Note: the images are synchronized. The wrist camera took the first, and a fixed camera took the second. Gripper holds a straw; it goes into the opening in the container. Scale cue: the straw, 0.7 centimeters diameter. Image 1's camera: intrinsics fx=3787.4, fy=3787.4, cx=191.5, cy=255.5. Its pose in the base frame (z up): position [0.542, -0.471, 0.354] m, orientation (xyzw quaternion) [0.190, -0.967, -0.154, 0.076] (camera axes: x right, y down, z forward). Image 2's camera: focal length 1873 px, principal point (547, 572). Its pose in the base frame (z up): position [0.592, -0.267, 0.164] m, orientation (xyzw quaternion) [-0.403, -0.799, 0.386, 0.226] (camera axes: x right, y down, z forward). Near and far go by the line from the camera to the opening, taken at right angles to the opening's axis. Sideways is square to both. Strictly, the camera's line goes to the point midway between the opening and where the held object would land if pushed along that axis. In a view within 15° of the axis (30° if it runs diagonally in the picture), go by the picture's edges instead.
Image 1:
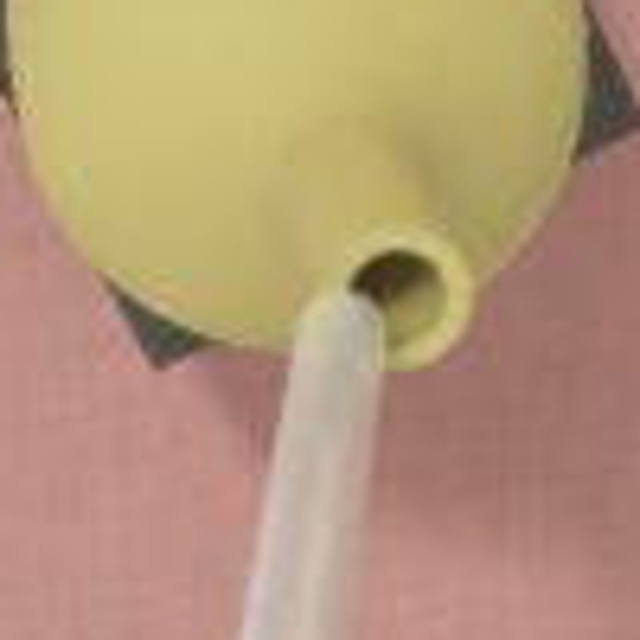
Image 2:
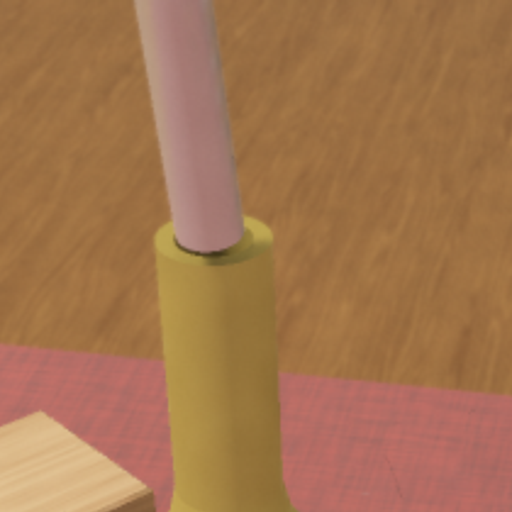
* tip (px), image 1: (341, 333)
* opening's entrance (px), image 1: (395, 298)
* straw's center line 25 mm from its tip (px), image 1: (323, 450)
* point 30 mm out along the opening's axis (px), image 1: (453, 439)
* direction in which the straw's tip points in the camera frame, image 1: [0.09, -0.32, 0.94]
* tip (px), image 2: (210, 230)
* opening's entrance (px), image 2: (213, 238)
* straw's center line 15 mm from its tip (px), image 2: (189, 102)
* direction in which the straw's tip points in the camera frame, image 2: [0.00, 0.68, 0.73]
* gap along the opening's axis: 3.4 mm
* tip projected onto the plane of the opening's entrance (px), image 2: (211, 260)
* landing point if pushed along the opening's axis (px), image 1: (336, 318)
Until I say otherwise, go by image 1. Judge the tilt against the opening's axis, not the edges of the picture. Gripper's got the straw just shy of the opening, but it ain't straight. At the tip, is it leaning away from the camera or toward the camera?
Away
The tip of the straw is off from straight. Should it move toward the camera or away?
toward
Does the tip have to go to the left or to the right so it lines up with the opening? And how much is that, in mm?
right, 5.0 mm
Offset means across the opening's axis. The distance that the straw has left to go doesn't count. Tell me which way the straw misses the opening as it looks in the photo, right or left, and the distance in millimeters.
Left, 5.0 millimeters
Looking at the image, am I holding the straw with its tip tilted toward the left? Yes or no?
No
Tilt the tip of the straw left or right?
Left
